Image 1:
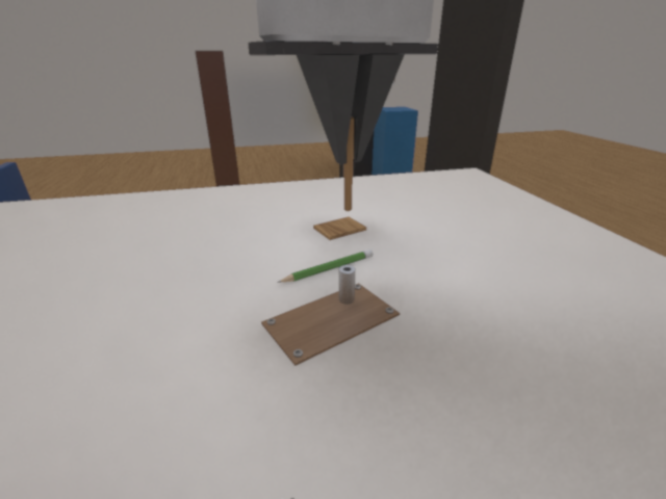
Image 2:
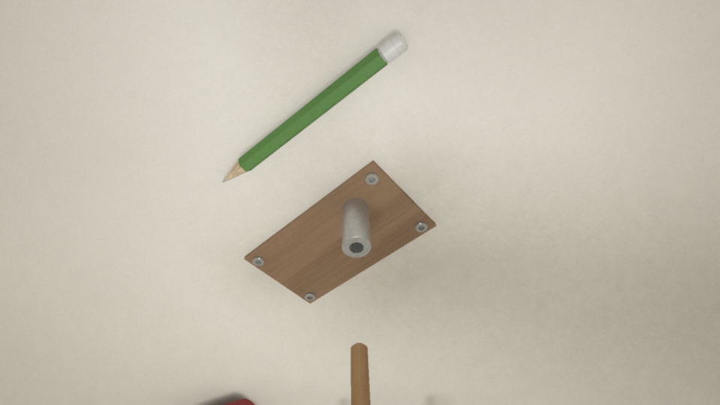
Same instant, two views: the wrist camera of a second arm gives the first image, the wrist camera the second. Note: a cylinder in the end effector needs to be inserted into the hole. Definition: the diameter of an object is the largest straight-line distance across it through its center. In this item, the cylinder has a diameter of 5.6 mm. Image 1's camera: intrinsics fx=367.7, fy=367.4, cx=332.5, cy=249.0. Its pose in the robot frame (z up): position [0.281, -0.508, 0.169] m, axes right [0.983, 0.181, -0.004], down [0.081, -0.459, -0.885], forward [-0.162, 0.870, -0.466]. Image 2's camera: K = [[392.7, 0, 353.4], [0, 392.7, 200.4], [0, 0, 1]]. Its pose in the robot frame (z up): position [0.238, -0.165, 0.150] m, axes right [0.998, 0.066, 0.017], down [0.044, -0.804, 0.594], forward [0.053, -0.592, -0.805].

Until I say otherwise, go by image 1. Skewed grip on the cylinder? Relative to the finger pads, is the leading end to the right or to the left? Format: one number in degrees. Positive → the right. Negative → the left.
0
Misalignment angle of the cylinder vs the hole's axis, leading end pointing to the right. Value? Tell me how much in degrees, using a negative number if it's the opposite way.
0
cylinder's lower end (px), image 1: (347, 210)
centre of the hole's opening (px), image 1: (347, 269)
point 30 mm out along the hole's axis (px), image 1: (347, 232)
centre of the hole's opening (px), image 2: (356, 247)
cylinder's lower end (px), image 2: (359, 345)
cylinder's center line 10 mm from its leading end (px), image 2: (359, 375)
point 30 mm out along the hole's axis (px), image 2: (358, 305)
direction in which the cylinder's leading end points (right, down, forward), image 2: [-0.02, -0.59, 0.80]
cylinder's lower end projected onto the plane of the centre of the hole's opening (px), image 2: (356, 247)
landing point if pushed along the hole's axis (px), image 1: (346, 269)
